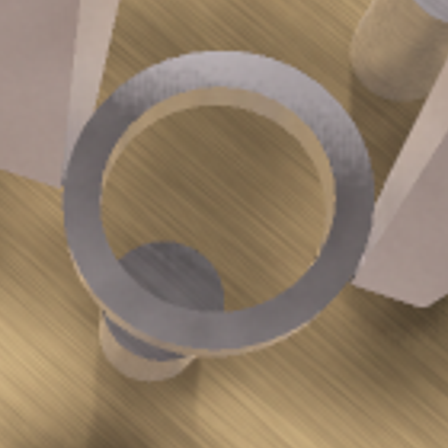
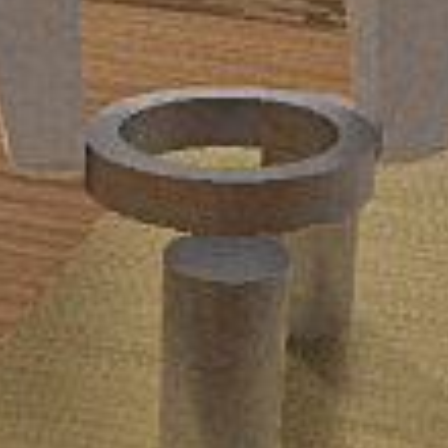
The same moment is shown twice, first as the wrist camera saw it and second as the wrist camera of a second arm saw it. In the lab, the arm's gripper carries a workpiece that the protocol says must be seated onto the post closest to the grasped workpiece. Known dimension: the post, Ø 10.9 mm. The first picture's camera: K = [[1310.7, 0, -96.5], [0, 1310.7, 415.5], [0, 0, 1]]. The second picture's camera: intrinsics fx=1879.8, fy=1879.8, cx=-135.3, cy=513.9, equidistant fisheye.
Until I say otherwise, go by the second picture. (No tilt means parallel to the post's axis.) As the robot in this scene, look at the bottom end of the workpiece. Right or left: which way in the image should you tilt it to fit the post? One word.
left
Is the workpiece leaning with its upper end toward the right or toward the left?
Its upper end is leaning toward the left.
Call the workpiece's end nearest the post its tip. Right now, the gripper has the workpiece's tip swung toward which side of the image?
Right
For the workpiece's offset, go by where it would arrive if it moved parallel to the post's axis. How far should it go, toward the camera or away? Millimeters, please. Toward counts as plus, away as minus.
+8 mm
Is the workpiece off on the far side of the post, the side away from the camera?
Yes
